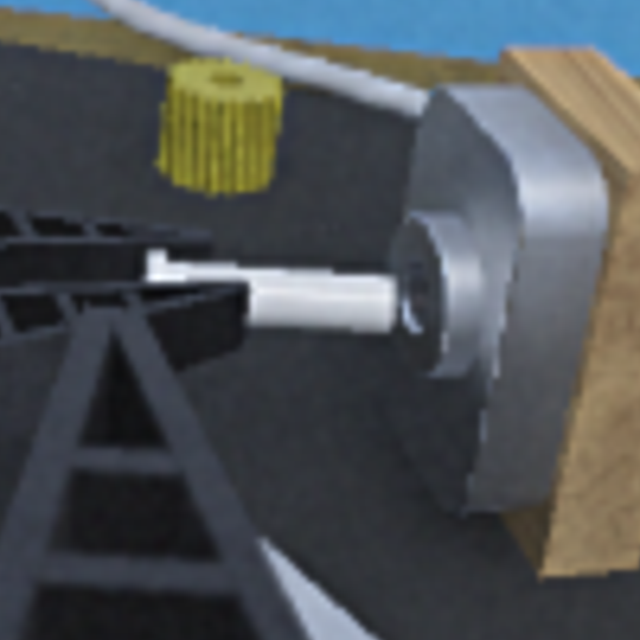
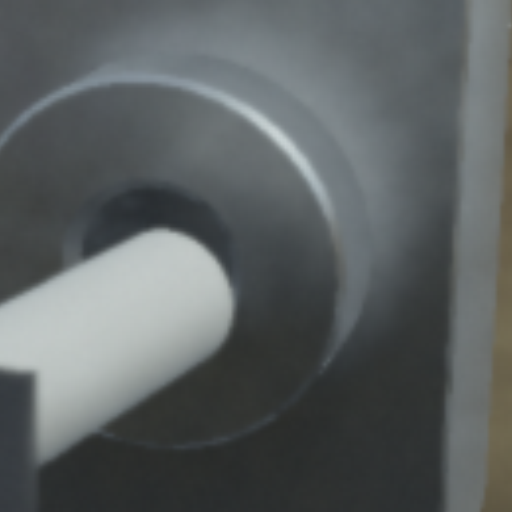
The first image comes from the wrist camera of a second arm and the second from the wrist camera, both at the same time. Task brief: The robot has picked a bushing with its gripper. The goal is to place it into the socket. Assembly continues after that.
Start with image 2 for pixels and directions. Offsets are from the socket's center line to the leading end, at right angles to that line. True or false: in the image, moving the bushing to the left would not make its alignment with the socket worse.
True
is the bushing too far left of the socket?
no
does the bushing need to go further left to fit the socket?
yes
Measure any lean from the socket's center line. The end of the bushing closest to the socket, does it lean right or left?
It leans right.
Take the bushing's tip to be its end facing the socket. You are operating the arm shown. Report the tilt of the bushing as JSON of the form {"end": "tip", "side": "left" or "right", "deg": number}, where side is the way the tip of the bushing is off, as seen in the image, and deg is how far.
{"end": "tip", "side": "right", "deg": 11.3}
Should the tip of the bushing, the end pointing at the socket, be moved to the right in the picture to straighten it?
No
